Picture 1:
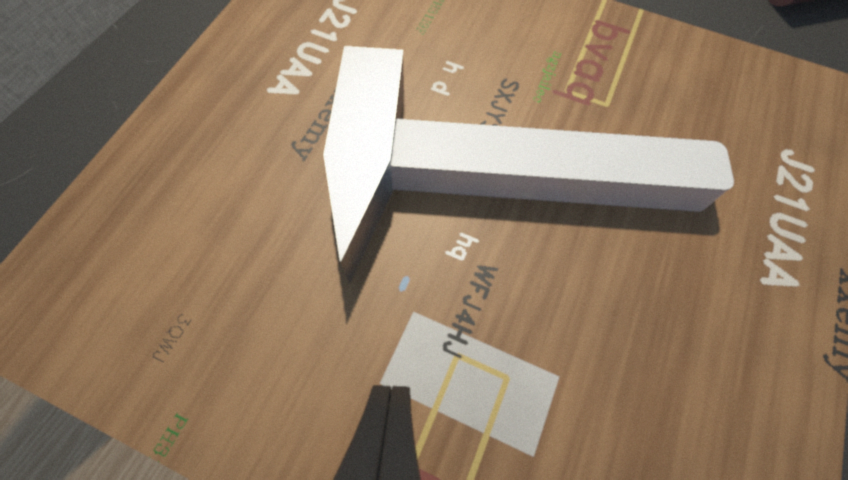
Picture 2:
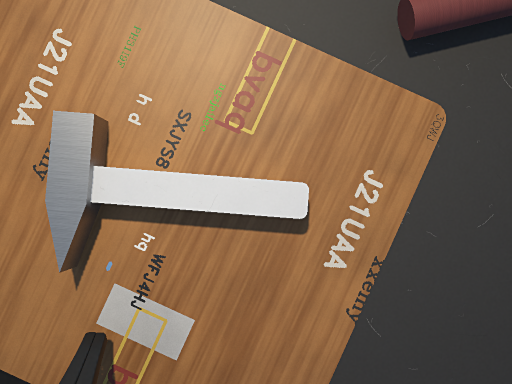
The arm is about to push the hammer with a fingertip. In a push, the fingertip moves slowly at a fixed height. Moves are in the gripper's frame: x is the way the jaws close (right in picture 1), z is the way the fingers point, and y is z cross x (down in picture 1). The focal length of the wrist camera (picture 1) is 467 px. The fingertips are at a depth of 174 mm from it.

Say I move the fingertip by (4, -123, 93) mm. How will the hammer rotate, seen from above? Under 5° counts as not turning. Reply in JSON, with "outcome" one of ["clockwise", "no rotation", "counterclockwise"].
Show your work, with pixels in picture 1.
The push goes from (391, 393) to (419, 73).
In picture 1, it goes mostly up.
The center of mass is at (381, 143).
The push's line passes right of the center of mass.
Pushing up, right of the center of mass, turns it counterclockwise.
Answer: {"outcome": "counterclockwise"}

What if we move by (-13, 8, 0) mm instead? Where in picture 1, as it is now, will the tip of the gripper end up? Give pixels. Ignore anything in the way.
(355, 411)

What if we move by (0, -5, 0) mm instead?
(391, 382)

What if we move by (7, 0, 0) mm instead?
(410, 394)

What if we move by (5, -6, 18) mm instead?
(407, 356)
